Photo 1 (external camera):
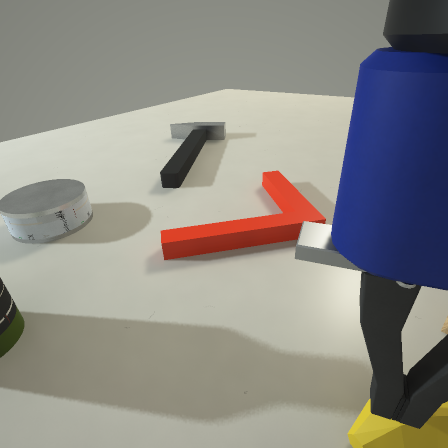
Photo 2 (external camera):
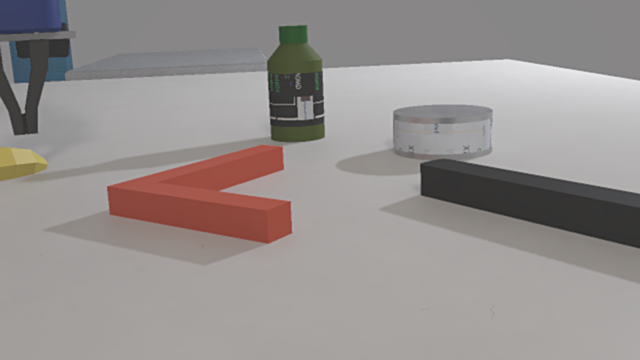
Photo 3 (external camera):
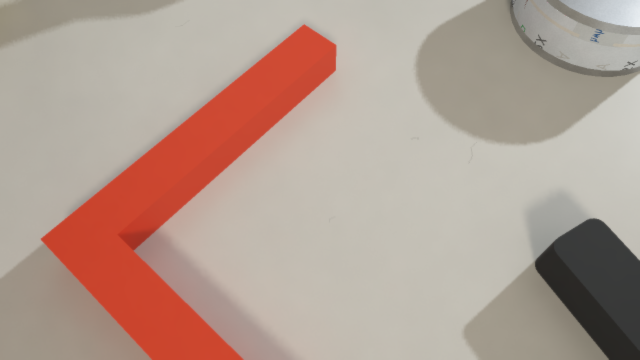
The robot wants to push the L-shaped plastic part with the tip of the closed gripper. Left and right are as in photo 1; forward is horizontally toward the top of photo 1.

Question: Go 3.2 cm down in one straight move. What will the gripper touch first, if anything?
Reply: The banana
